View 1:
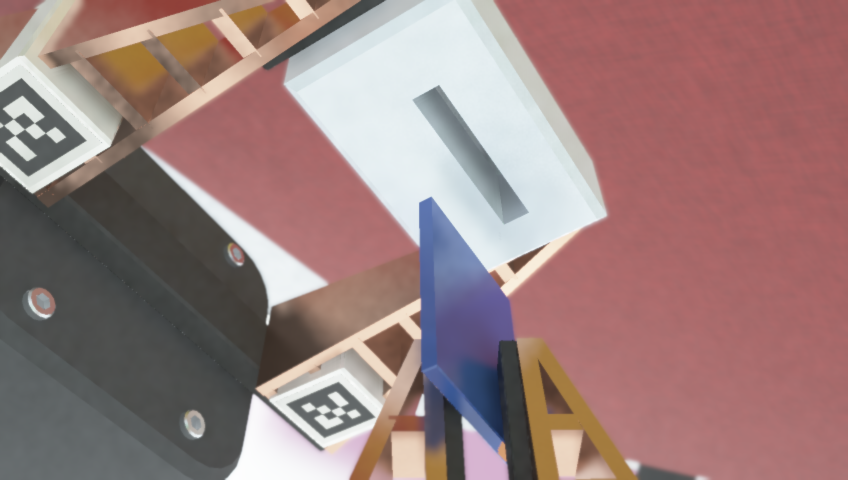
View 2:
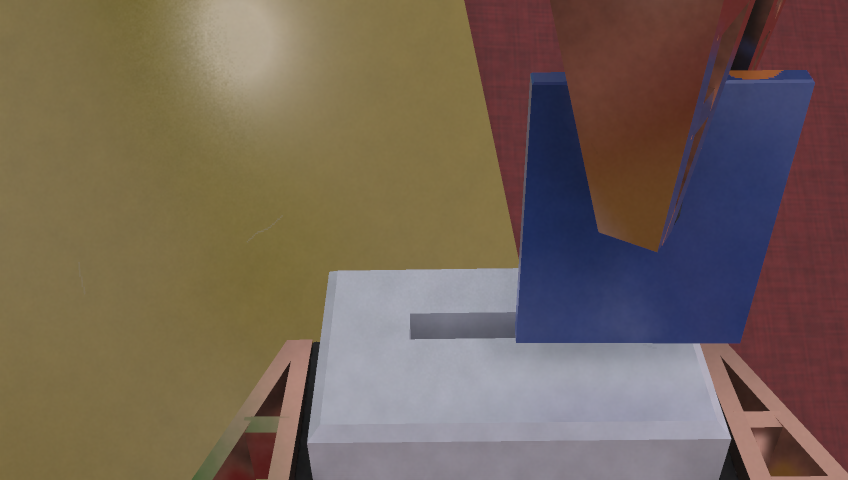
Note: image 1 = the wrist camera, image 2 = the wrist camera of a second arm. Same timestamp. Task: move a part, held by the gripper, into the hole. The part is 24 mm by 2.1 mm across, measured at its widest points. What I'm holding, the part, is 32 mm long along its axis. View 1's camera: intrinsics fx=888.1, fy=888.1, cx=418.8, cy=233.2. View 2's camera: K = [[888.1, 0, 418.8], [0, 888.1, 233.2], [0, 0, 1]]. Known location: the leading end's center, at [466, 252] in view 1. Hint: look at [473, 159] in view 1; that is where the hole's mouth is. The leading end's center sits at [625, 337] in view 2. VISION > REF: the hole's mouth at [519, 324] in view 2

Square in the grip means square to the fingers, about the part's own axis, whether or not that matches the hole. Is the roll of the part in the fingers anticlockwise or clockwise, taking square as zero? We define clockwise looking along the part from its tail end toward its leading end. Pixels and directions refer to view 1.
anticlockwise
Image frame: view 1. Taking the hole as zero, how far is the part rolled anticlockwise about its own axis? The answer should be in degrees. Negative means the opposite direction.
-1
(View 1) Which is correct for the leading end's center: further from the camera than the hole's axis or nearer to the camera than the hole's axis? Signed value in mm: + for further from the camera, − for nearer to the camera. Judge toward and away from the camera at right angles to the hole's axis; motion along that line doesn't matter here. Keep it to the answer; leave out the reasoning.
13.0
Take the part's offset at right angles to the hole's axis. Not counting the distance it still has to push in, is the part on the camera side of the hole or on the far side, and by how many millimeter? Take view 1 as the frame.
On the far side, 13.0 mm.
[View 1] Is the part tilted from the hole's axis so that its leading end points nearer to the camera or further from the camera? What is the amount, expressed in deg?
0 deg
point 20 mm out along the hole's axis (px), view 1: [482, 249]
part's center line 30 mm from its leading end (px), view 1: [478, 412]
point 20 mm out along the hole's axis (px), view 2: [528, 189]
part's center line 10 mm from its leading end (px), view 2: [637, 268]
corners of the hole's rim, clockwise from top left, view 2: [410, 313], [626, 310], [632, 336], [409, 339]
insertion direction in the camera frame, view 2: [0.02, 0.78, 0.63]
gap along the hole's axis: 5.5 mm
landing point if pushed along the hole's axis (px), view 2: [619, 372]
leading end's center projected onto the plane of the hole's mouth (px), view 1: [464, 229]
